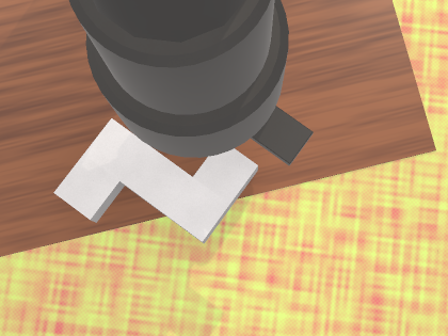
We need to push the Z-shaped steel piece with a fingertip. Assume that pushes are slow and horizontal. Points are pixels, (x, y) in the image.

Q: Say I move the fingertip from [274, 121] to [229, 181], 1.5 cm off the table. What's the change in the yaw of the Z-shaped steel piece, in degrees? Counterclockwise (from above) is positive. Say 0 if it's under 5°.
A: -14
